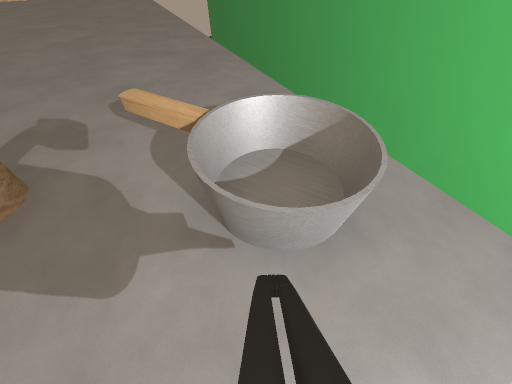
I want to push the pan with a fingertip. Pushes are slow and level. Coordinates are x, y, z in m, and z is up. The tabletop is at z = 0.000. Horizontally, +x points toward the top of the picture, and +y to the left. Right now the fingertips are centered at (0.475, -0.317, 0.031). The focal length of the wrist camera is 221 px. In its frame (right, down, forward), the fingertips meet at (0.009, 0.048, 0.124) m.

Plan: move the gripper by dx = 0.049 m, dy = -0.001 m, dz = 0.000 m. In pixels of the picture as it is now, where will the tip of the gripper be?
(270, 208)

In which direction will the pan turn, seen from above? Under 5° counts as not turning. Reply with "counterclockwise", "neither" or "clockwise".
neither

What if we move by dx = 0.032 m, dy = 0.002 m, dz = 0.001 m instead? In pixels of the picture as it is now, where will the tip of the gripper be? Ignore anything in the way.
(266, 227)

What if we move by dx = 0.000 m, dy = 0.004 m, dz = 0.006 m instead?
(265, 273)

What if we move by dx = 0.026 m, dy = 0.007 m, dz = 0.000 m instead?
(258, 237)

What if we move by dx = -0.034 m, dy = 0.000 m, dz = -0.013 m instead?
(273, 355)

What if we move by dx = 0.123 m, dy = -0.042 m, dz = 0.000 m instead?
(310, 145)

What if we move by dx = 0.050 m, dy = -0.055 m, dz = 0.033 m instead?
(362, 173)

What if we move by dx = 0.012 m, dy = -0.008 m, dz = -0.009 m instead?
(282, 263)
